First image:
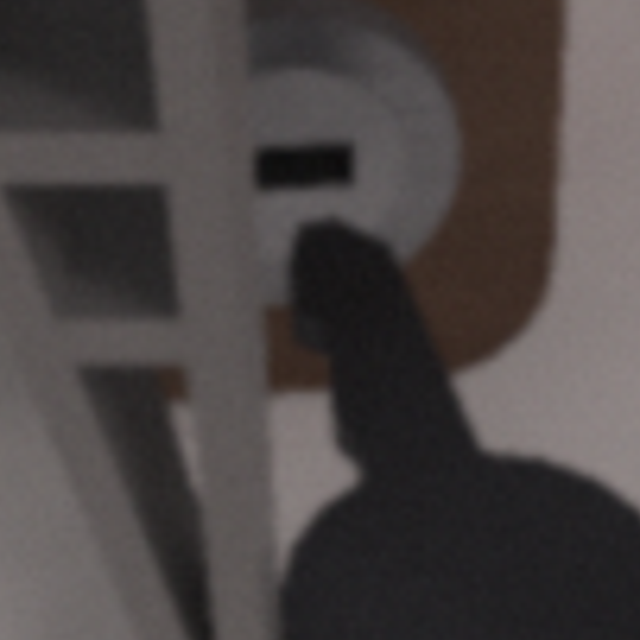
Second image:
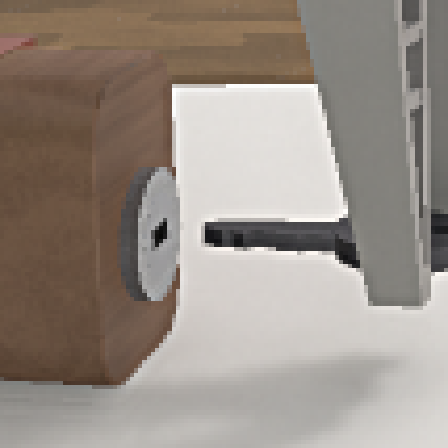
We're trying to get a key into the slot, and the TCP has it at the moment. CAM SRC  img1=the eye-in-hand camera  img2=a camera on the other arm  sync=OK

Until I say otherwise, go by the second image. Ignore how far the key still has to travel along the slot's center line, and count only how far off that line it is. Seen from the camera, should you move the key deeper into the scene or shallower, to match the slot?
Shallower
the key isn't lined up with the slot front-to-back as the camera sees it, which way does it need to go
forward, toward the camera
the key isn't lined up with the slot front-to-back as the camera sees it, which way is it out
back, away from the camera
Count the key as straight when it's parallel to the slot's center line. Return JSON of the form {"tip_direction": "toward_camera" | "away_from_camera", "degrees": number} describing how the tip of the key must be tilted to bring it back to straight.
{"tip_direction": "away_from_camera", "degrees": 10}
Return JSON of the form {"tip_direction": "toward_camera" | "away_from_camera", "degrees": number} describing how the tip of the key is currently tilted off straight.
{"tip_direction": "toward_camera", "degrees": 10}
